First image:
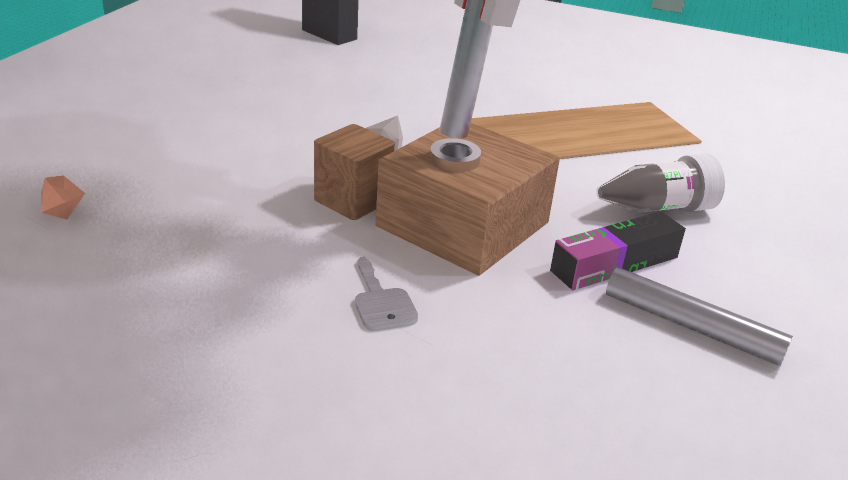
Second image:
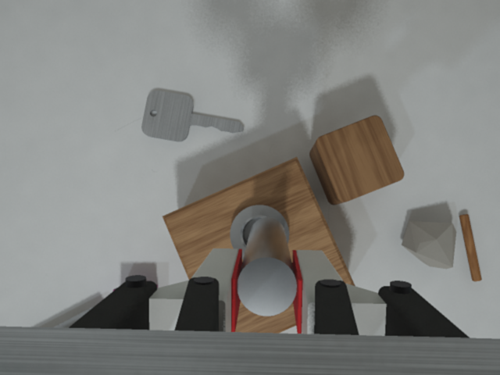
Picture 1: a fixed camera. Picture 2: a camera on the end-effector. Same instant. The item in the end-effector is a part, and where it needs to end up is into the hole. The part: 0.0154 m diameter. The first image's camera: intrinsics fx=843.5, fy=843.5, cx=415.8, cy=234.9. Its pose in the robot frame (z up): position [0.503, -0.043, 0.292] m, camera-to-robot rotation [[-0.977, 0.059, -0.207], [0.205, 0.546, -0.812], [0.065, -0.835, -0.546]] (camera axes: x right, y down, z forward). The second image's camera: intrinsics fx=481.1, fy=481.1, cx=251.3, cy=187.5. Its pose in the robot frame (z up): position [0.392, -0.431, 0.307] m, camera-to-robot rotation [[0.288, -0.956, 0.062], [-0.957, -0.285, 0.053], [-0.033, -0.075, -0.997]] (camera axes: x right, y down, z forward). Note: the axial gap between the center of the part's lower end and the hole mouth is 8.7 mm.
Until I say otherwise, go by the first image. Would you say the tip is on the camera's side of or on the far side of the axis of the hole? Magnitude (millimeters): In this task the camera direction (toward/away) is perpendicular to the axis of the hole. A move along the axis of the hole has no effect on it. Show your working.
Tip at (453, 132), hole at (455, 149)
Gap along the axis ≈ 8.7 mm
Pushed straight in, it lands at (452, 147)
Its miss has a component of 2.5 px away from the camera
Scale that way ≈ 0.85 px/mm
Offset = 2.5 / 0.85 = 2.9 mm
Answer: 2.9 mm to the far side
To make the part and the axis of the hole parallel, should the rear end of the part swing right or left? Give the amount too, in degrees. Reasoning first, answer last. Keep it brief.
Tip at (453, 132)
50 mm back along its center line: (473, 41)
If it were straight, that would be at (462, 41)
The difference has a component of 11.1 px right
At about 2.0 px/mm, that's 11.1 / 2.0 = 5.6 mm
Its rear end leans asin(5.6 / 50) = 6° that way, so its tip points left
Answer: 6° left
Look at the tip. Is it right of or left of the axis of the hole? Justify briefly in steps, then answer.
Tip at (453, 132), hole at (455, 149)
Gap along the axis ≈ 8.7 mm
Pushed straight in, it lands at (452, 147)
Its miss has a component of 4.0 px left
Scale that way ≈ 1.87 px/mm
Offset = 4.0 / 1.87 = 2.1 mm
Answer: left
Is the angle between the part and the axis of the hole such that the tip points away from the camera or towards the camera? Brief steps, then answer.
If it were straight, the part would be seen about 64° from end-on
It's seen about 68° from end-on
Its rear end leans 68 - 64 = 4° away from the camera, so its tip points towards the camera
Answer: towards
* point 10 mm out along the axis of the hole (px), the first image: (457, 133)
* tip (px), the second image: (267, 234)
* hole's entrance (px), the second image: (259, 234)
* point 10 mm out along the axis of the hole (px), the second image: (259, 235)
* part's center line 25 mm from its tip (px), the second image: (267, 244)
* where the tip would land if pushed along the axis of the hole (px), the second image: (267, 234)
